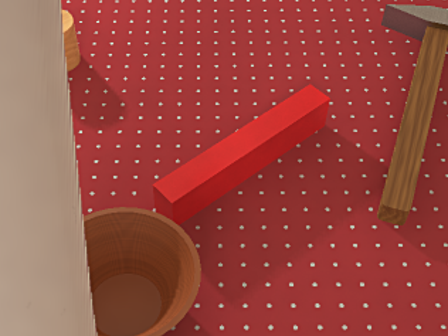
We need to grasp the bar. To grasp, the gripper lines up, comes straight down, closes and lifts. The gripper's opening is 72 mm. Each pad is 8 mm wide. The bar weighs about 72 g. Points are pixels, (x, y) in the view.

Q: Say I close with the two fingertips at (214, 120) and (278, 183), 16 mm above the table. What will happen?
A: It's held firmly, and lifts cleanly.
